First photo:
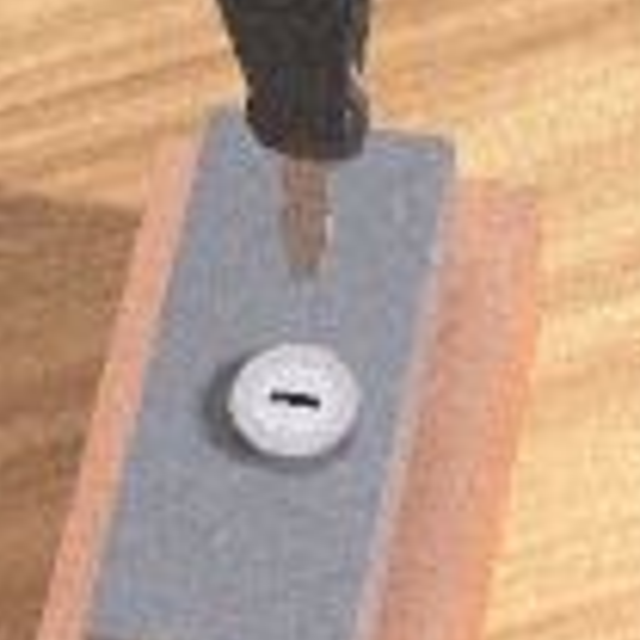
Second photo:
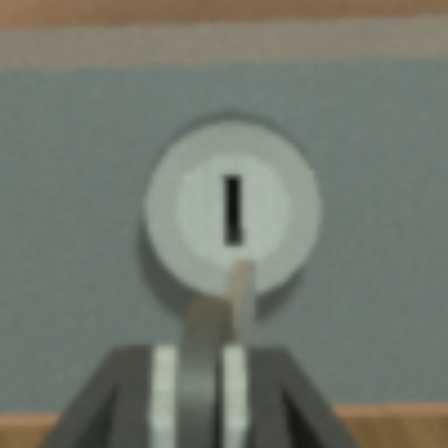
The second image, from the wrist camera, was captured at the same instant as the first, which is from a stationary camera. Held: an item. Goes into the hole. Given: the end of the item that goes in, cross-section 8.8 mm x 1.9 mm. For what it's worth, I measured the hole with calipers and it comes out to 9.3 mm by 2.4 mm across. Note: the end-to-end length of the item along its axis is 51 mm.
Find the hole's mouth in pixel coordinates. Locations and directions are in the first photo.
(294, 399)
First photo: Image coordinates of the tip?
(298, 275)
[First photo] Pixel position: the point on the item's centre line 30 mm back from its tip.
(305, 160)
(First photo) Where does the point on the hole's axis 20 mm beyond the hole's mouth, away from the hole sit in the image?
(289, 341)
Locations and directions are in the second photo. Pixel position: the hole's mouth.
(233, 210)
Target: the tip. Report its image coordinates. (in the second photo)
(247, 294)
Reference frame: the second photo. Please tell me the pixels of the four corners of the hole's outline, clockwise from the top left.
(222, 175), (241, 174), (243, 245), (224, 245)
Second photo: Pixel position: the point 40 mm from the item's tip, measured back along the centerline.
(208, 420)
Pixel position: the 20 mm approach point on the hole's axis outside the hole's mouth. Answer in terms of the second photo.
(236, 255)
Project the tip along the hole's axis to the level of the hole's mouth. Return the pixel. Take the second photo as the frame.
(238, 189)
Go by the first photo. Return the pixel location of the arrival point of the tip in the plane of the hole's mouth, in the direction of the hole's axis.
(308, 405)
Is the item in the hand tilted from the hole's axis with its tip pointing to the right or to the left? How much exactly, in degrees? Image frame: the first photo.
left, 5°
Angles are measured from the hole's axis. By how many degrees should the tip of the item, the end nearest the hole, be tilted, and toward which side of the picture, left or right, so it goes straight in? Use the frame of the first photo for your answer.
5° to the right
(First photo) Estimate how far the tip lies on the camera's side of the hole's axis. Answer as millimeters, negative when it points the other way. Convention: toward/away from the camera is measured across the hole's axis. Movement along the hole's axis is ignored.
1.4
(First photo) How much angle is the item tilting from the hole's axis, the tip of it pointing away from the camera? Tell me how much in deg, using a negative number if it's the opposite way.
-5
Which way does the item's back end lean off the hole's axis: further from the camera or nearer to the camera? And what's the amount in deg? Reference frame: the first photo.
further, 5°
